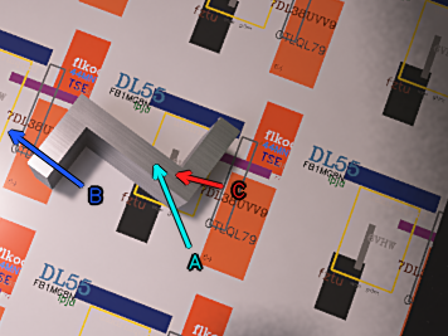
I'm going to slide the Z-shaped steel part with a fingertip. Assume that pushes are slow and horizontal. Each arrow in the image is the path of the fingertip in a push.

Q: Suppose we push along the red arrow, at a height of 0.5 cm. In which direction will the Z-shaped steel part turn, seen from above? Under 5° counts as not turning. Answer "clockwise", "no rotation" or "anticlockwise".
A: no rotation

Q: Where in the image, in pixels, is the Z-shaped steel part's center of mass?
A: (130, 156)

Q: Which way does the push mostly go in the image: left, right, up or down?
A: left

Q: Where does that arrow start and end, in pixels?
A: From (221, 186) to (178, 175)
